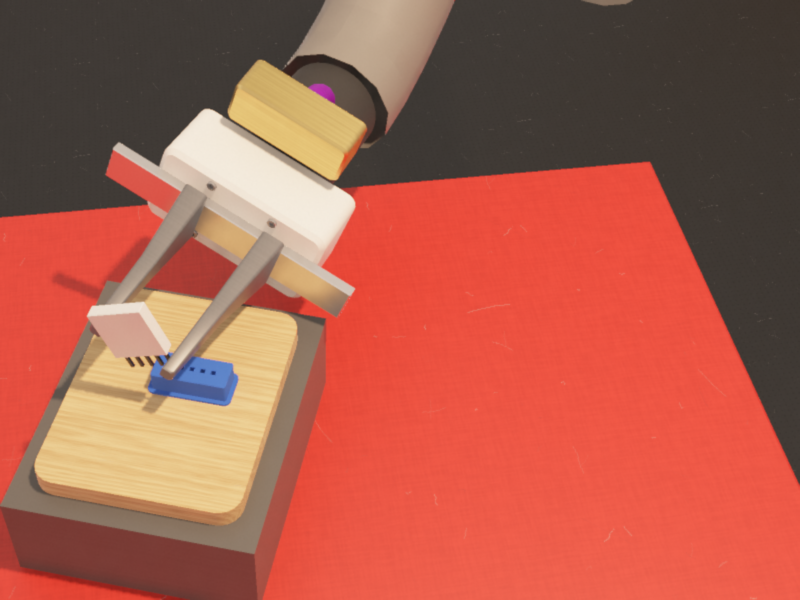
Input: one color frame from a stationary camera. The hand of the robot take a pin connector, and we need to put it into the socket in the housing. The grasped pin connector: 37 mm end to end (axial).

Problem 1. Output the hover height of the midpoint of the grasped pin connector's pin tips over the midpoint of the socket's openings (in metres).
0.014
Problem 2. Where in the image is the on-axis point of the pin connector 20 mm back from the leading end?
(132, 335)
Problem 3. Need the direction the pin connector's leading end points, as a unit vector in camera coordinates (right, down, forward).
[0.31, 0.69, 0.66]
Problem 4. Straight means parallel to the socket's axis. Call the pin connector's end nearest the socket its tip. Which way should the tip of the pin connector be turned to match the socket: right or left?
Left
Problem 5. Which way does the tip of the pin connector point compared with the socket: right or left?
Right
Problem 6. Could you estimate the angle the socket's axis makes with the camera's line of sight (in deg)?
39.7
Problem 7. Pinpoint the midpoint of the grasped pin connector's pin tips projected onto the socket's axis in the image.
(189, 348)
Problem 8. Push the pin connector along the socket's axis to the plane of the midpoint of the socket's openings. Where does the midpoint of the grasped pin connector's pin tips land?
(155, 385)
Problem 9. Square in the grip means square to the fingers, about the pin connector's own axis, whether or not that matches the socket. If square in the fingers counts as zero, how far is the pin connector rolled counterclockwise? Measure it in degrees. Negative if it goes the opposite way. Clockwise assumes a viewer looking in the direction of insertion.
15.1
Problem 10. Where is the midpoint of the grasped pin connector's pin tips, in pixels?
(152, 365)
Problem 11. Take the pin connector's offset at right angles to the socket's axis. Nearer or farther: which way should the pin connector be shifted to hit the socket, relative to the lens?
Farther
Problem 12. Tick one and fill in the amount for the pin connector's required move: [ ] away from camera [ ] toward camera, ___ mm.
Away from camera, 7 mm
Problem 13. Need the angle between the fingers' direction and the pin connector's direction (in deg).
98.3
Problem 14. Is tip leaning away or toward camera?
toward
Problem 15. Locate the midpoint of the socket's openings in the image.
(191, 368)
